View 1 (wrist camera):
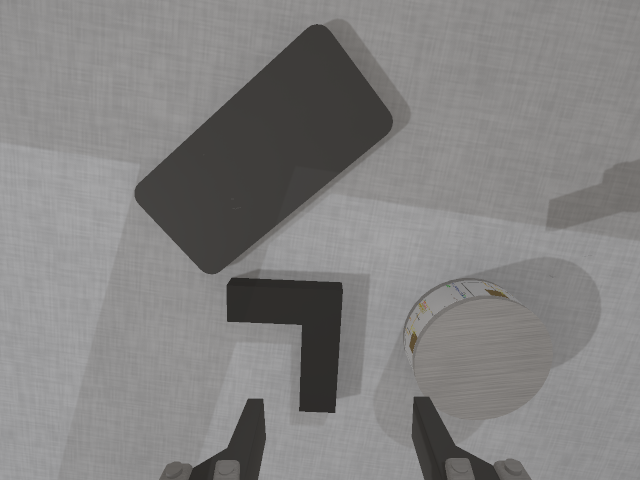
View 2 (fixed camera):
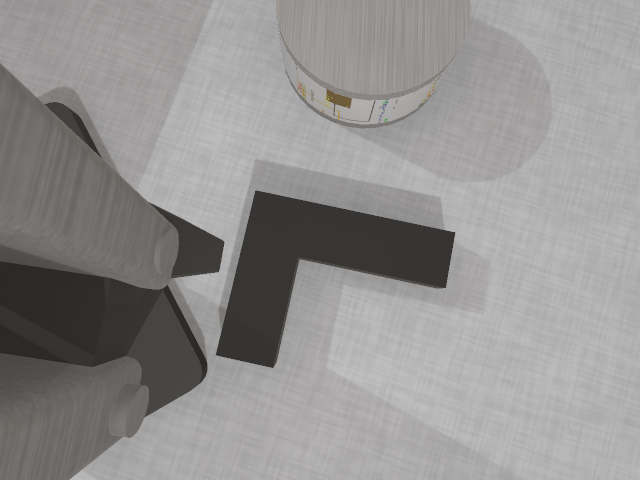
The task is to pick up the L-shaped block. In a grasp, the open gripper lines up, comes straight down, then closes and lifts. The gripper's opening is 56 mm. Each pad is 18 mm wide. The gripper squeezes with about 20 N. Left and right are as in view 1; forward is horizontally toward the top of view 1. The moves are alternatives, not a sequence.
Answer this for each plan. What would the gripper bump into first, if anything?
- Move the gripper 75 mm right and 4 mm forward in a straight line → Nothing
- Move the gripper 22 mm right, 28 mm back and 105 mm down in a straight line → The can
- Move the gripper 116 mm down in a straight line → The L-shaped block
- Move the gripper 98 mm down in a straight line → Nothing
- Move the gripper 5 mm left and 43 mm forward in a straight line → Nothing
